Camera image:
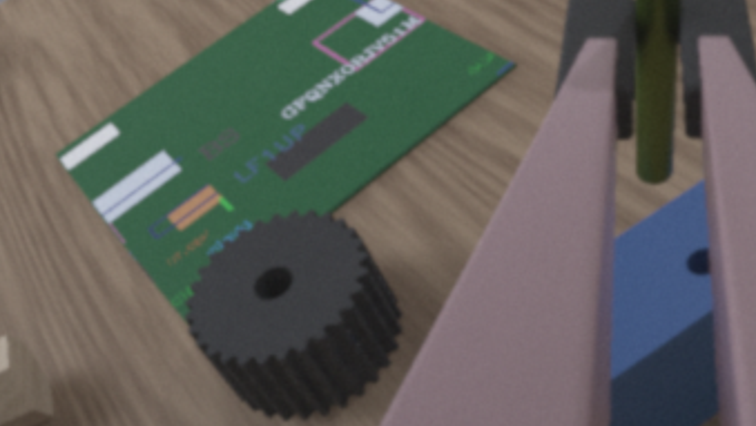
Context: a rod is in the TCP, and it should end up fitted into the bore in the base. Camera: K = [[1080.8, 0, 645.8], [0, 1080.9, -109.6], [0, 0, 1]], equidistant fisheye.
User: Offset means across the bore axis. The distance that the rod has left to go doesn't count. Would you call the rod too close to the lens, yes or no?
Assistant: Yes
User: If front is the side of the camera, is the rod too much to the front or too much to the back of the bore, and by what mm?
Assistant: Too much to the front, 5 mm.
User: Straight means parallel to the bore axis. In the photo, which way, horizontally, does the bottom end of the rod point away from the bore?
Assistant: Left
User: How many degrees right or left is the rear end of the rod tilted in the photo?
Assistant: 11° right.
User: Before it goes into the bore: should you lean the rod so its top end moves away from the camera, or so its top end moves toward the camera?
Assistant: away
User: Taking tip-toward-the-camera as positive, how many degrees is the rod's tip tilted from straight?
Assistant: -11 degrees
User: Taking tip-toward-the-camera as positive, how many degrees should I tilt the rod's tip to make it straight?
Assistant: 11 degrees
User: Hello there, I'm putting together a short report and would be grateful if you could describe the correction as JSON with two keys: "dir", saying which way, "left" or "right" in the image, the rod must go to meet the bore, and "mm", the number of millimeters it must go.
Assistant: {"dir": "right", "mm": 4}
